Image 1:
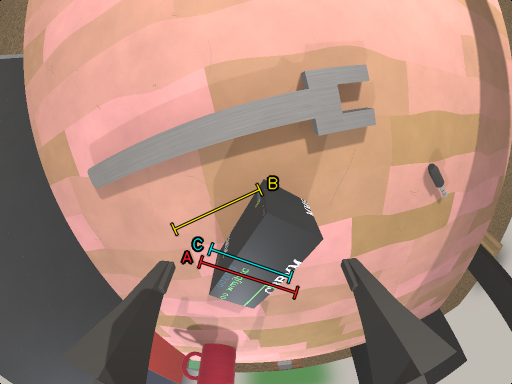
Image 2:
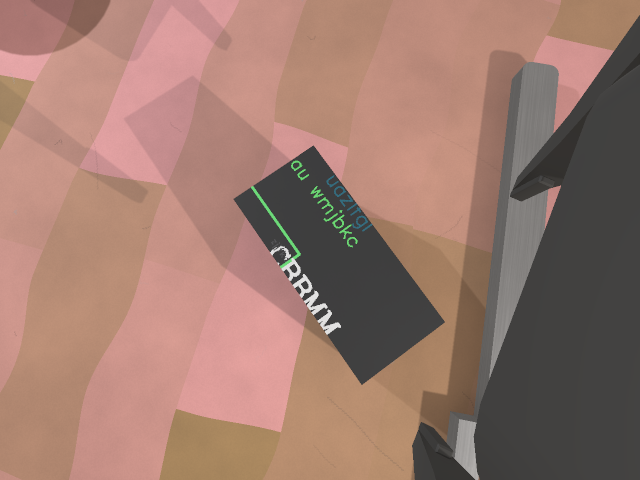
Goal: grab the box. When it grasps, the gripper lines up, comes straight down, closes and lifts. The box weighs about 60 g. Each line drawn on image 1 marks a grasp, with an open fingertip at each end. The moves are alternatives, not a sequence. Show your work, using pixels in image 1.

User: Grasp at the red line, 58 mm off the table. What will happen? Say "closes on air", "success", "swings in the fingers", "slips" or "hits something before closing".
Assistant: Open fingertips: (200, 261) and (295, 292)
Way in: clear.
Between the pads: nothing. They close 5 mm short of it.
Answer: closes on air

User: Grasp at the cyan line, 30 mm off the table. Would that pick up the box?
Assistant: Open fingertips: (210, 249) and (290, 277)
Way in: clear.
The fingers overlap it by 24 mm from their tips.
Width at the pads: 44 mm
Once gripped, the pads press on it head-on.
Weight: about 60 g
Center of mass: (258, 249), 17 mm horizontally from the middle of where it's gripped
The pads can hold that.
Answer: Yes.
